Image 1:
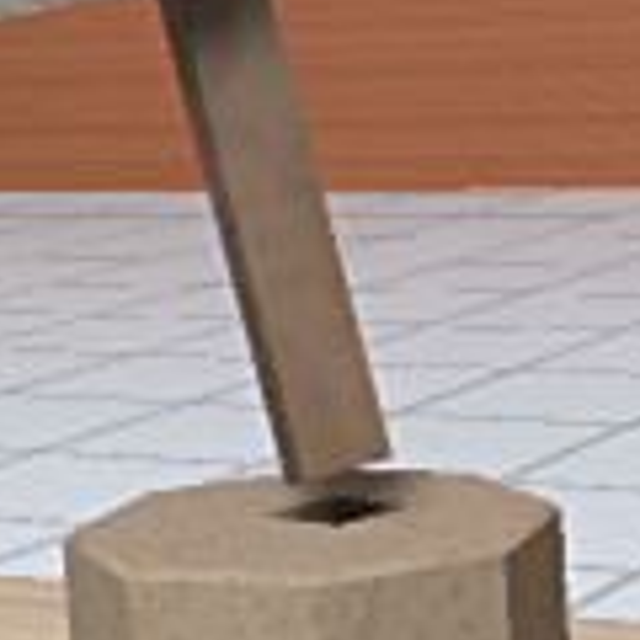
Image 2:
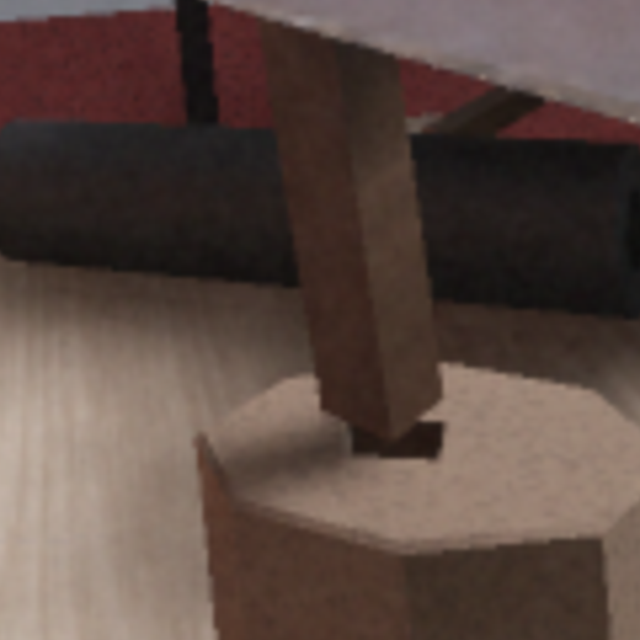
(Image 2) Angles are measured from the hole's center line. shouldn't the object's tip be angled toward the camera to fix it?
yes
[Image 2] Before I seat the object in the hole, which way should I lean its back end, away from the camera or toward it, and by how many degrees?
Away from the camera, by 16 degrees.
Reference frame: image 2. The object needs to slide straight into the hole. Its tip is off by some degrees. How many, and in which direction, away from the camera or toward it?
16 degrees, away from the camera.
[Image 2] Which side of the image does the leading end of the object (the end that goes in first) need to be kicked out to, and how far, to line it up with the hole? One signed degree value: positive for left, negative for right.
2°
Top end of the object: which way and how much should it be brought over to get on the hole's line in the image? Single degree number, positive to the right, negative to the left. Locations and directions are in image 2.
2°
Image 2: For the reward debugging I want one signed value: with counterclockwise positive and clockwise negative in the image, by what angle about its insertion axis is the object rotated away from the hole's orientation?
-31°
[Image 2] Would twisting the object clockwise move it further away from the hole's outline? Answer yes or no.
Yes
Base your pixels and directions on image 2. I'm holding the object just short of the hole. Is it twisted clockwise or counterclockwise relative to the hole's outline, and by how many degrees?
Clockwise, 31 degrees.
